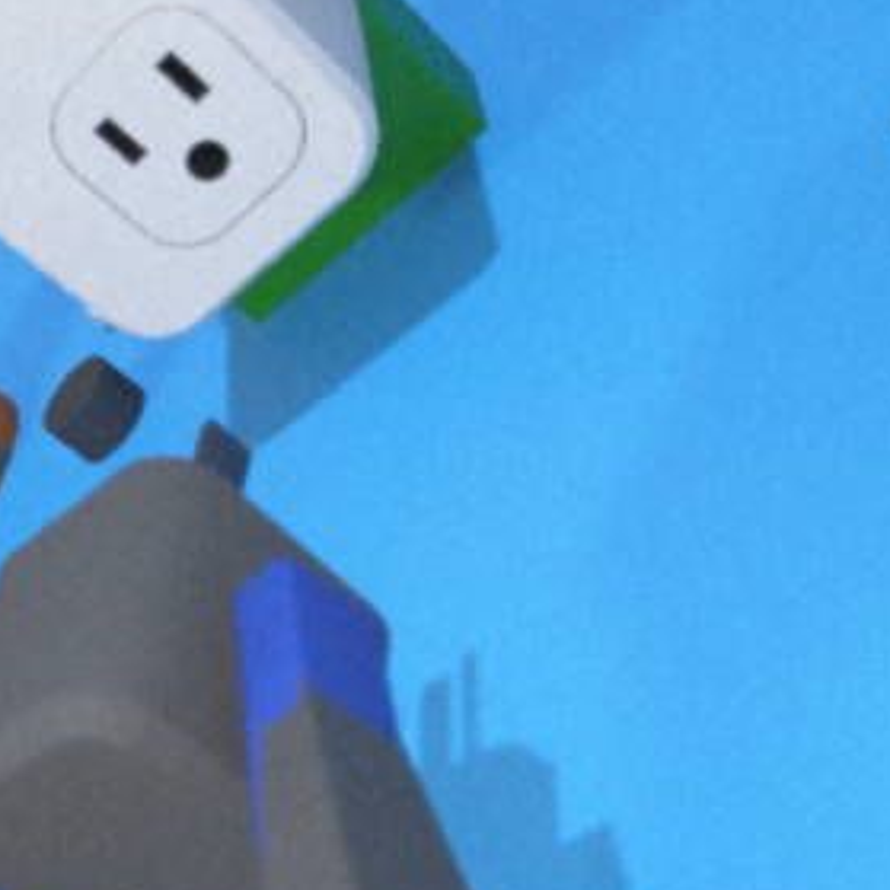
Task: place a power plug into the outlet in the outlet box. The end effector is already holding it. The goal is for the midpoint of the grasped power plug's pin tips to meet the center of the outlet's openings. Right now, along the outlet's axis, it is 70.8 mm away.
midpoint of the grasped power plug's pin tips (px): (221, 494)
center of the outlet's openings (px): (178, 134)
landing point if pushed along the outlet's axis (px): (218, 177)
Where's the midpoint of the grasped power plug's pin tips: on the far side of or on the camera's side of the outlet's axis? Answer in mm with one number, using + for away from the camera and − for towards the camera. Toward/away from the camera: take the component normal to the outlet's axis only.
6.6
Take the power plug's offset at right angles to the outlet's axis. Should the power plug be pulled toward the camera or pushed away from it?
pulled
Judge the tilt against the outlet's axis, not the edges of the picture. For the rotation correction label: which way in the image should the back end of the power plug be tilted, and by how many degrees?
Right, 10°
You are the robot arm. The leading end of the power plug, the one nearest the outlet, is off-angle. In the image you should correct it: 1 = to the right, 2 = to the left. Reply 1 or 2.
2
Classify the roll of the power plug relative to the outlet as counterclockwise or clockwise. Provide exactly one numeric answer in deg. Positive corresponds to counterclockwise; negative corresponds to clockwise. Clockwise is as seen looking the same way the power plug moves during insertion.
1
